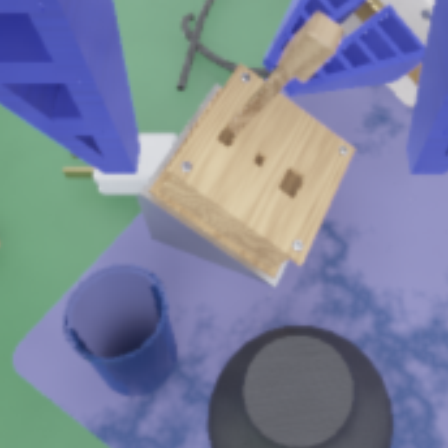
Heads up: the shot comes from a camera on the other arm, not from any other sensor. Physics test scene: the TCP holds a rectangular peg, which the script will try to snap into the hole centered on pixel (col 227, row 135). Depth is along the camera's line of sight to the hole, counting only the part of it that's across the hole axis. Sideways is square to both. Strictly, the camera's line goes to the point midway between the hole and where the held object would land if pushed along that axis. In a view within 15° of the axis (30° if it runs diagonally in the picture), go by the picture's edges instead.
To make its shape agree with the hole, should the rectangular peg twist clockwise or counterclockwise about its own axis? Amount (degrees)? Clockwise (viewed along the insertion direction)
Hard to tell from this view: probably between 24° clockwise and 14° counterclockwise. I'd look again from closer, or from another side.
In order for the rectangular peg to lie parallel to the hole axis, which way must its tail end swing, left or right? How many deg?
0°
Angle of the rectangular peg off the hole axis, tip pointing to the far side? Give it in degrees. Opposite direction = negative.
0
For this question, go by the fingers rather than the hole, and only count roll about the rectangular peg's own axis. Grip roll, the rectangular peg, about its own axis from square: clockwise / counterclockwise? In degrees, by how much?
Can't tell exactly from this view: somewhere between 16° counterclockwise and 53° counterclockwise. A closer look or another angle would help.
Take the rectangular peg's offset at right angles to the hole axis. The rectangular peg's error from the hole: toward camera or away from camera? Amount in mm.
Away from camera, 6.4 mm.
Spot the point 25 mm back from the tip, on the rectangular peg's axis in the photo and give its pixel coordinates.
[260, 98]
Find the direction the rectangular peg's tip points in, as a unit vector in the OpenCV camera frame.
[-0.45, 0.42, 0.79]
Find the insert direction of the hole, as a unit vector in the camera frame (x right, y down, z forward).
[-0.45, 0.42, 0.79]
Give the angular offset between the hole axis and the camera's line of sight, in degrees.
34°
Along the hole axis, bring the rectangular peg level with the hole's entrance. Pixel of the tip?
[234, 125]
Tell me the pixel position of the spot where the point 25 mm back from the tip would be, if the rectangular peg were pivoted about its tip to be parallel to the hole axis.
[260, 98]
